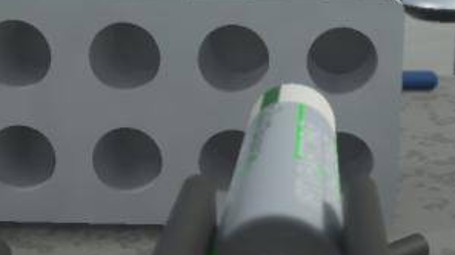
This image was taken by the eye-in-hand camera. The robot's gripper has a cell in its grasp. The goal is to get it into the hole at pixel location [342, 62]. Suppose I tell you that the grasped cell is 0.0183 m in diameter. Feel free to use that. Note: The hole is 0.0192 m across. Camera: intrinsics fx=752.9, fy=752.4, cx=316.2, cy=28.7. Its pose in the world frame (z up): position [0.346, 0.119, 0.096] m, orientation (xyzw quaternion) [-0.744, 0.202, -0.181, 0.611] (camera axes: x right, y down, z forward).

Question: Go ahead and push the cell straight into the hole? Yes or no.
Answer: No. Move the cell 12.2 mm right and 4.0 mm up in the image. Then guide it straight in.
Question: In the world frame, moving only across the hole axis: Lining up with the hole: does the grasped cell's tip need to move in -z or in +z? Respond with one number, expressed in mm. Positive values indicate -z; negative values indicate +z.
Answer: -4.3
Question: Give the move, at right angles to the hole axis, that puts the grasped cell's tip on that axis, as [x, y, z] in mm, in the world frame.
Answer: [10.3, -6.3, 4.3]
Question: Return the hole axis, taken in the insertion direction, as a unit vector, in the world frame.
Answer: [0.52, 0.85, 0.00]
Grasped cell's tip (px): [292, 124]
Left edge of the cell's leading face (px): [249, 124]
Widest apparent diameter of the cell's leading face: 85 px
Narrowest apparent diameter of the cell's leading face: 81 px
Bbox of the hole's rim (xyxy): [306, 27, 378, 96]
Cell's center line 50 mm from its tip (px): [281, 228]
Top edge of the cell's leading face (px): [291, 83]
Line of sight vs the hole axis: 13°
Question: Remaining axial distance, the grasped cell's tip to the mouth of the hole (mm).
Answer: Unclear from nearly end-on: roughly 28 to 50 mm. A side view would help.
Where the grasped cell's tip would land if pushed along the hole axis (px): [297, 76]
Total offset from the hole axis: 12.8 mm
